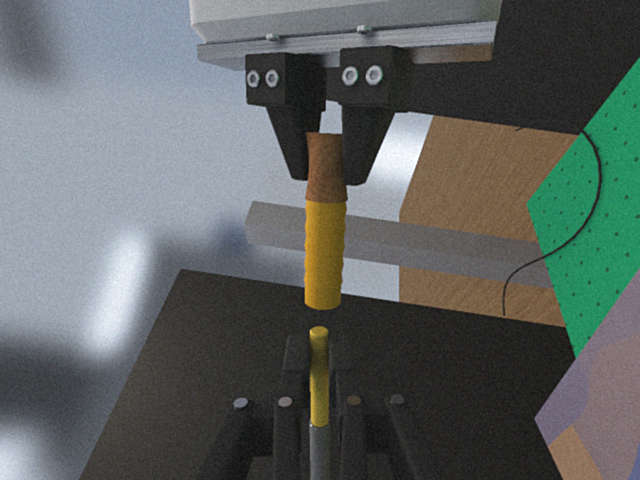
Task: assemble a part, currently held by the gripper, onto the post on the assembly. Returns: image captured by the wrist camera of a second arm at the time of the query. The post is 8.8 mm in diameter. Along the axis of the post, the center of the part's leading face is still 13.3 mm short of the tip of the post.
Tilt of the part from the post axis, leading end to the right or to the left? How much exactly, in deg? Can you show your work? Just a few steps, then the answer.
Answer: Leading end at [322, 301]
50 mm back along its center line: [326, 196]
If it were straight, that would be at [322, 195]
The difference has a component of 4.4 px to the right
At about 2.33 px/mm, that's 4.4 / 2.33 = 1.9 mm
Its rear end leans asin(1.9 / 50) = 2° that way, so its leading end points to the left
Answer: left, 2°
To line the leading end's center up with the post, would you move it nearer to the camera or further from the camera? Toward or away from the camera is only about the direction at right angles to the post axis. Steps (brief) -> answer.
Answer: Leading end at [322, 301], post at [319, 330]
Gap along the axis ≈ 13.3 mm
Pushed straight on, it lands at [322, 326]
Its miss has a component of 4.0 px further from the camera
Scale that way ≈ 1.07 px/mm
Offset = 4.0 / 1.07 = 3.7 mm
Answer: nearer
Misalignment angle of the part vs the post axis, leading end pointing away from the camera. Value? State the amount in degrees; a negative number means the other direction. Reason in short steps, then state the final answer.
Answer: If it were straight, the part would be seen about 65° from end-on
It's seen about 62° from end-on
Its rear end leans 65 - 62 = 3° nearer to the camera, so its leading end points further from the camera
Answer: 3
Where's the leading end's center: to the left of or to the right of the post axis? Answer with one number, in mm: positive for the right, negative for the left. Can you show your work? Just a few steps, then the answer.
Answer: Leading end at [322, 301], post at [319, 330]
Gap along the axis ≈ 13.3 mm
Pushed straight on, it lands at [322, 326]
Its miss has a component of 3.8 px to the right
Scale that way ≈ 2.09 px/mm
Offset = 3.8 / 2.09 = 1.8 mm
Answer: 1.8
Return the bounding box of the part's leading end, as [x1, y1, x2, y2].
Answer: [304, 293, 340, 310]
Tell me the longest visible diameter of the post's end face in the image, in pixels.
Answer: 16 px
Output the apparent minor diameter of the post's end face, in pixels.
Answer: 8 px
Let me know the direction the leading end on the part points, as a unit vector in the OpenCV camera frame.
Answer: [-0.04, 0.95, 0.31]
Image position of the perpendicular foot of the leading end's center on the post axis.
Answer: [318, 304]
